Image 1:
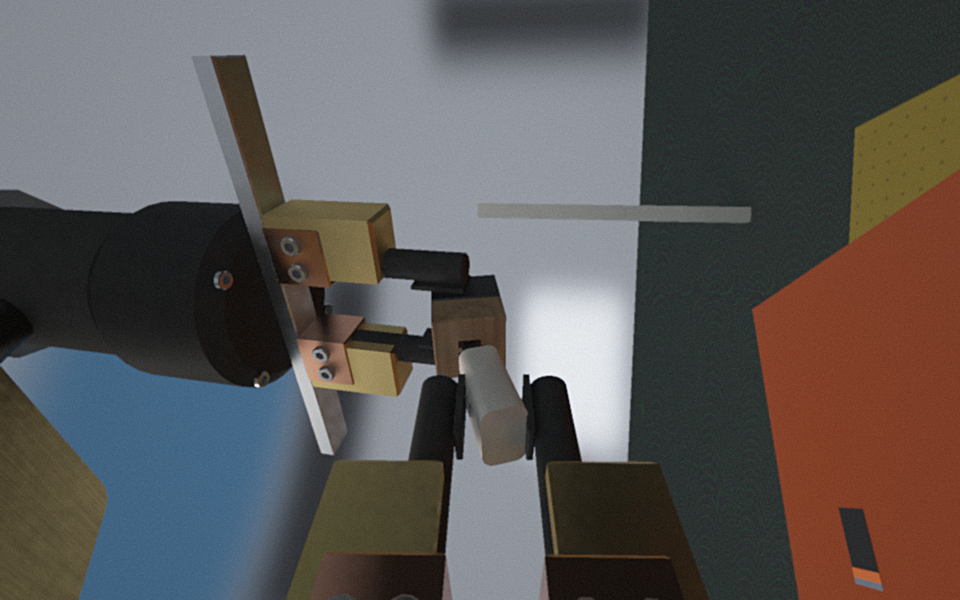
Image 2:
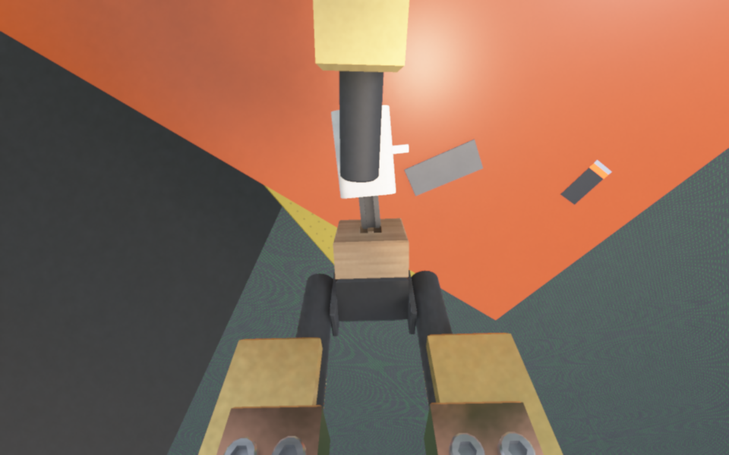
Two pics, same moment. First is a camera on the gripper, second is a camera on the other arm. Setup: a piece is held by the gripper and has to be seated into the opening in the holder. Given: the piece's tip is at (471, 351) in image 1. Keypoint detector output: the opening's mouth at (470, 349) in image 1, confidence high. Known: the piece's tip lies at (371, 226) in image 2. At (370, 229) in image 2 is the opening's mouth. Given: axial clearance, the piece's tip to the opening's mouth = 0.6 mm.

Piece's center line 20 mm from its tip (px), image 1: (490, 402)
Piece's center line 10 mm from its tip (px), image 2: (367, 190)
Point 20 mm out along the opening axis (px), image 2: (368, 155)
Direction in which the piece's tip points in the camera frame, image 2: [0.10, 0.97, 0.20]
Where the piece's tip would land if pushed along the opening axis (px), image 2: (371, 228)
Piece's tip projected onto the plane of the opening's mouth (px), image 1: (471, 350)
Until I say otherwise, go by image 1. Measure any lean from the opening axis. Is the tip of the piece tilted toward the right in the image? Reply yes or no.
no
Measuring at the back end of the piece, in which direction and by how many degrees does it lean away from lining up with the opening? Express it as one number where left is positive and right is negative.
-8°
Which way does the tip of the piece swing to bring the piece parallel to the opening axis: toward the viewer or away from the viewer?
Toward
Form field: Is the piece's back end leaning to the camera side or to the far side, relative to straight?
The back end leans 3° to the camera side.
